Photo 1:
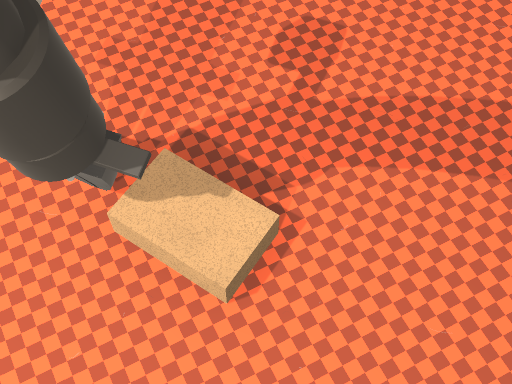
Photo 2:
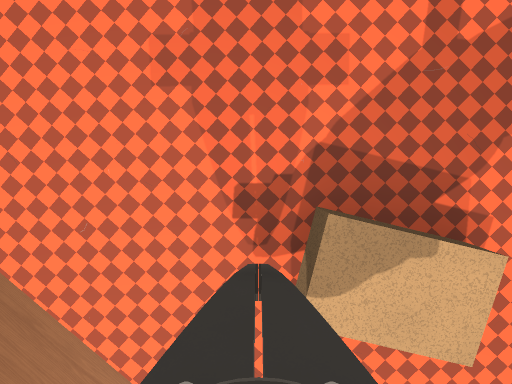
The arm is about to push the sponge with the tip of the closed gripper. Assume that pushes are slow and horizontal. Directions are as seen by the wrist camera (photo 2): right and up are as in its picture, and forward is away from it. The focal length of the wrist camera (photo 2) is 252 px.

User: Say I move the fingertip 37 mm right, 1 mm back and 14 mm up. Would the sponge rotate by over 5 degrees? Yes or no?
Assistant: Yes
